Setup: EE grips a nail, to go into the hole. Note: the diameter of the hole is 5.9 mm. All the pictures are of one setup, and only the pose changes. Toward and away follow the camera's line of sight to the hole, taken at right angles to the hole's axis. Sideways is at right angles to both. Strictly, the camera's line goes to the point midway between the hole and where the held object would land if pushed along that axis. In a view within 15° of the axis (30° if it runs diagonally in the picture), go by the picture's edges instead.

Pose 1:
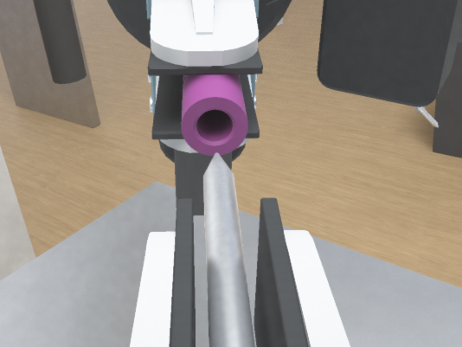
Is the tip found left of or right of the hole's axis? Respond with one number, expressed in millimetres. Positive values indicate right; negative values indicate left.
0.0
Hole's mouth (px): (214, 127)
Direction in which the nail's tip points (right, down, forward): [-0.01, -0.50, 0.86]

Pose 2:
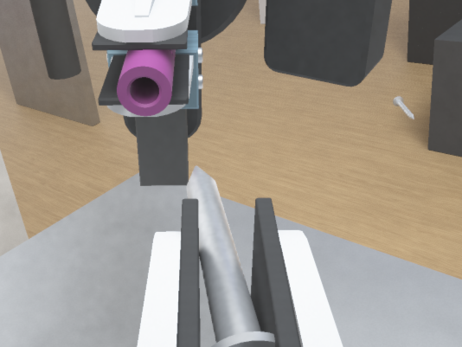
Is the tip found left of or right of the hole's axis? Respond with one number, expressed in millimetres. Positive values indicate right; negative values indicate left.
10.0
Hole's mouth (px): (144, 91)
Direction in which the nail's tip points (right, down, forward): [-0.11, -0.41, 0.91]

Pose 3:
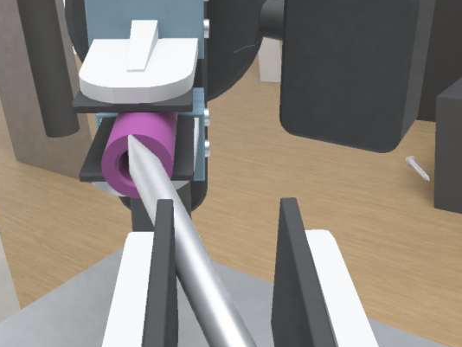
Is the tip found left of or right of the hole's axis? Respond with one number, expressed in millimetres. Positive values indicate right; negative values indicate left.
-2.0
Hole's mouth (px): (137, 167)
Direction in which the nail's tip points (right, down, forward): [-0.39, -0.64, 0.66]

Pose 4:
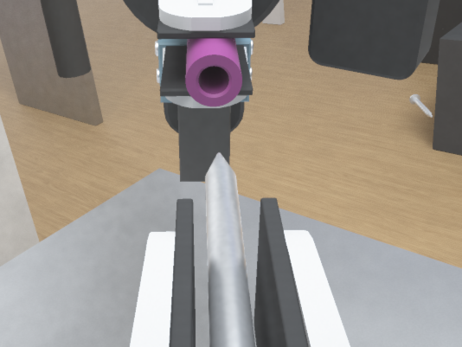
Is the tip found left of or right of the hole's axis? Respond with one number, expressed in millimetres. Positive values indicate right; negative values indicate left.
0.0
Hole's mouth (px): (213, 81)
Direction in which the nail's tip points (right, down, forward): [-0.01, -0.50, 0.86]

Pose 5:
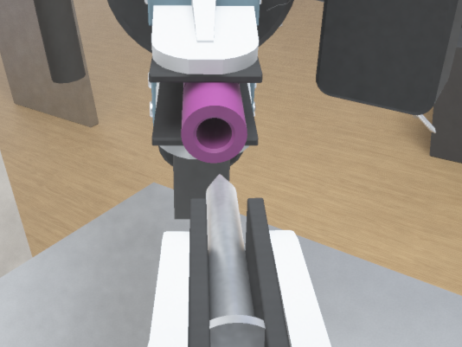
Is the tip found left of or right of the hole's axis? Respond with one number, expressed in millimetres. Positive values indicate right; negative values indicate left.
0.4
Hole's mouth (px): (214, 135)
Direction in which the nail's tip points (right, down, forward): [0.00, -0.34, 0.94]

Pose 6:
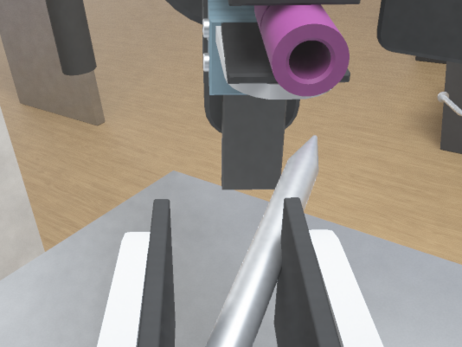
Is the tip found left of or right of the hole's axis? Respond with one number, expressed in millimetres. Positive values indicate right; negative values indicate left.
-3.4
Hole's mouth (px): (310, 61)
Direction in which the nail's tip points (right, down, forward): [0.40, -0.63, 0.67]

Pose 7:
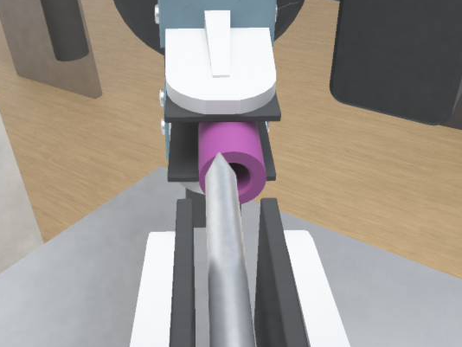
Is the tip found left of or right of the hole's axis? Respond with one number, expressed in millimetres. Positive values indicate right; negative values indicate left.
-1.8
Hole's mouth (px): (232, 179)
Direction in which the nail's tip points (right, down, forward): [-0.01, -0.50, 0.86]

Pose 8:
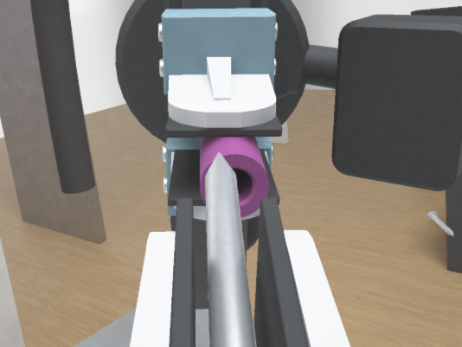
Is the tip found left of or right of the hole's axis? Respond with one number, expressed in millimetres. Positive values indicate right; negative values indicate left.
-1.7
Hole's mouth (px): (234, 186)
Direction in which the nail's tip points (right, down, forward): [-0.01, -0.50, 0.86]
